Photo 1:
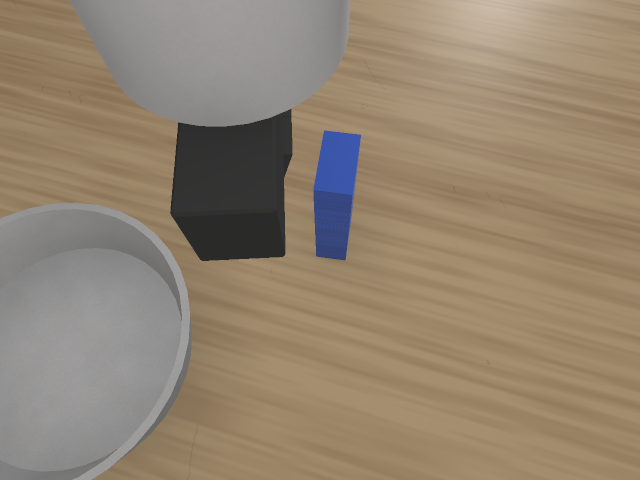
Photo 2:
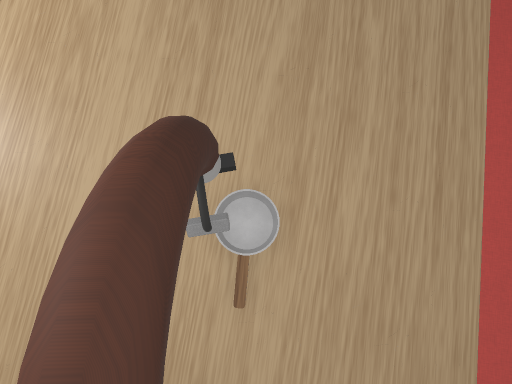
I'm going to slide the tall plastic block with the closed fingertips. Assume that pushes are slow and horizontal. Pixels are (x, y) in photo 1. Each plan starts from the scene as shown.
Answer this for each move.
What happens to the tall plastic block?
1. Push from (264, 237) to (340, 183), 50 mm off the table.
It starts to tip over.
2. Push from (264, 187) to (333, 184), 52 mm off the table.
It starts to tip over.
